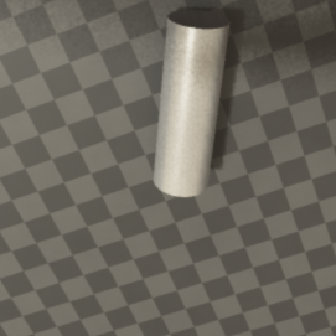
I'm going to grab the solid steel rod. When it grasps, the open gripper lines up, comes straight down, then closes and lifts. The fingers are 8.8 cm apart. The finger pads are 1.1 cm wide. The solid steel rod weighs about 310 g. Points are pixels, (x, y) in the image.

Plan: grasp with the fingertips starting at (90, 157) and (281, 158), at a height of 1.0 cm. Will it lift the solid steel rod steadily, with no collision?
Yes.
